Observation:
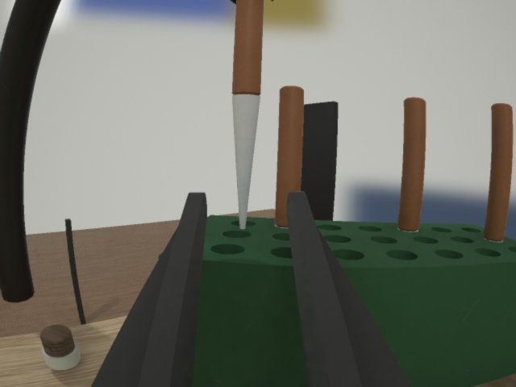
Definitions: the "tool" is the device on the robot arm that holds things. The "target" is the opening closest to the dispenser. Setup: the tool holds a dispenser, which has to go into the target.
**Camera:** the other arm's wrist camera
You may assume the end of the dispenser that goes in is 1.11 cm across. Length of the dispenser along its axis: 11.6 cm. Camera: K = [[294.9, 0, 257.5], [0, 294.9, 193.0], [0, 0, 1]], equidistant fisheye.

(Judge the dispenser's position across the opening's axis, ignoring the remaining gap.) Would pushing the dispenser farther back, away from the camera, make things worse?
Yes
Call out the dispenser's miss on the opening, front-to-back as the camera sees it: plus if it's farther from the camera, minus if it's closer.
+3.6 mm
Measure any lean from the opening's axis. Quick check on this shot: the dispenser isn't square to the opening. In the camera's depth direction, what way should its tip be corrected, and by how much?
Toward the camera, 4°
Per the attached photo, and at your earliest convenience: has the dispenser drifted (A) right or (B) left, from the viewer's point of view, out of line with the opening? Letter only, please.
A
